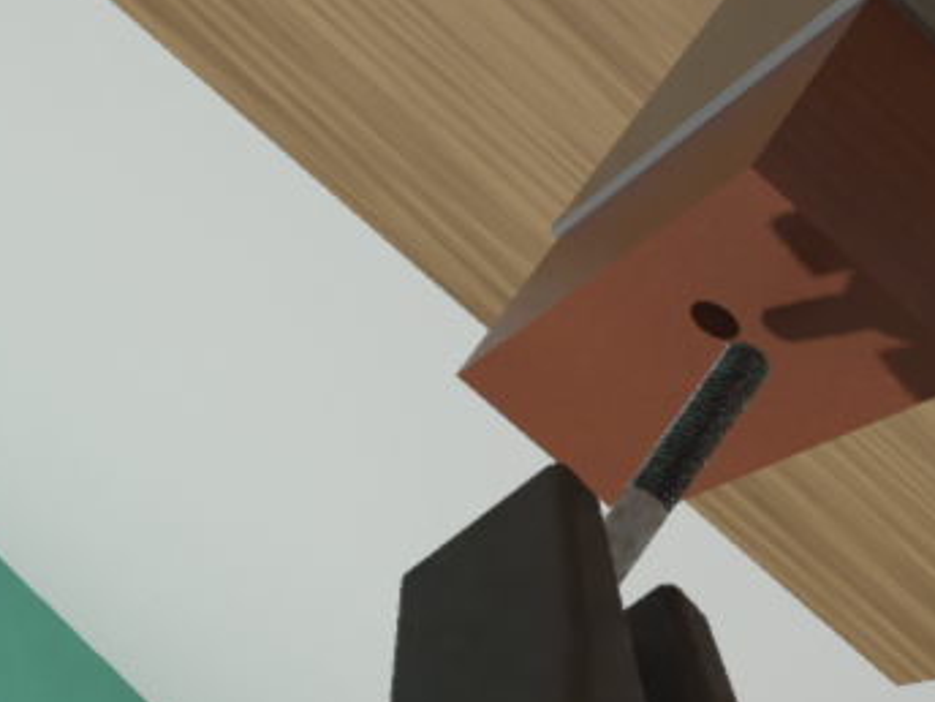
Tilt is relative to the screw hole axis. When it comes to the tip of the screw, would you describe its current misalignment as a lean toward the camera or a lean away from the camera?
Toward
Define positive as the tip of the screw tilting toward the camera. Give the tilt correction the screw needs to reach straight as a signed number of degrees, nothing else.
-5
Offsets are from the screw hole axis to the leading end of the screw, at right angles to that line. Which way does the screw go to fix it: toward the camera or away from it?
Away from the camera, 3.2 mm.
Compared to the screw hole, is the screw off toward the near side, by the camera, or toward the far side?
Toward the near side, 3.2 mm.
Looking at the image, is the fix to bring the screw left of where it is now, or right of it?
The fix is to bring it left.
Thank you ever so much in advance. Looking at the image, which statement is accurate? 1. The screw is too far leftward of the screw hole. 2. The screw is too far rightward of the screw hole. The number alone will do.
2
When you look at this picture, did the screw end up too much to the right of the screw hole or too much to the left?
right
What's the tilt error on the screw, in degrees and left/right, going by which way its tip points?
2° right
